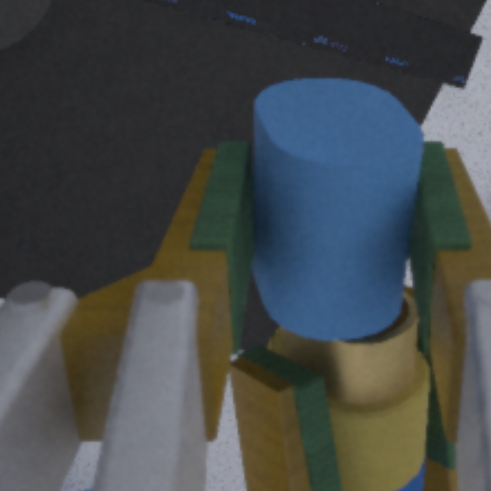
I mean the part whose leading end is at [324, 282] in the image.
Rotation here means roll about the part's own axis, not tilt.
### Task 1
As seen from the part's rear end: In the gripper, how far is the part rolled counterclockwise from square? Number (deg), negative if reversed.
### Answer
16.0
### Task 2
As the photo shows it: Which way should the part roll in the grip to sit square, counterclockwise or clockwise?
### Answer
clockwise
